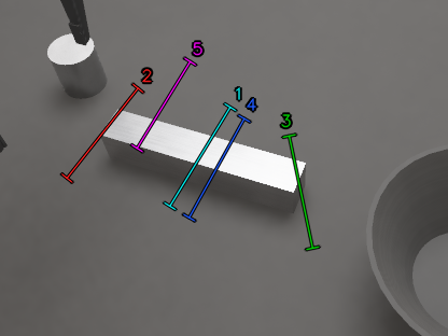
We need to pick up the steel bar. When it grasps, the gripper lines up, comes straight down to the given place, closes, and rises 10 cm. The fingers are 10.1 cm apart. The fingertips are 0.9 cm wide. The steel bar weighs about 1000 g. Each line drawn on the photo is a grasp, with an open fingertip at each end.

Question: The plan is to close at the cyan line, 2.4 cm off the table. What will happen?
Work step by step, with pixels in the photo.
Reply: Open fingertips: [169, 206] and [230, 107]
Way in: clear.
The fingers overlap it by 0.6 cm from their tips.
Width at the pads: 2.7 cm
Once gripped, the pads press on it head-on.
Weight: about 1000 g
Center of mass: [203, 160], 0.1 cm horizontally from the middle of where it's gripped
The pads can hold that.
Answer: It's held firmly, and lifts cleanly.
